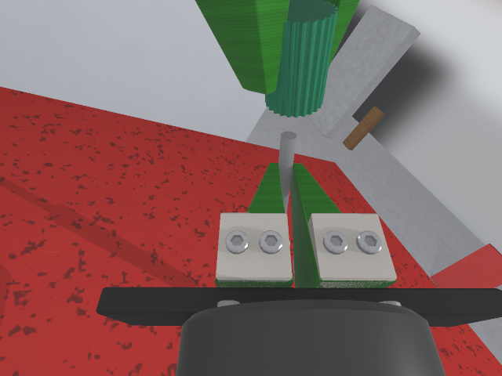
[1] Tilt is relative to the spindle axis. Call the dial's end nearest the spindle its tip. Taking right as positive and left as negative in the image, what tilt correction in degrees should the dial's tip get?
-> -2°

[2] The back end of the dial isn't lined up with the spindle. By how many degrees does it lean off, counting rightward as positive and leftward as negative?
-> -2°

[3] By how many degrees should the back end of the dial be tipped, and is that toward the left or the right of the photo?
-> 2°, toward the right.

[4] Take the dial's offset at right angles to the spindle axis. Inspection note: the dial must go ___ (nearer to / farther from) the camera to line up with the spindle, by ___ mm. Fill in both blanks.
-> Farther from, 2 mm

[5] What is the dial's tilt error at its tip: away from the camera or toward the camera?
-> The tip is off by 9° away from the camera.
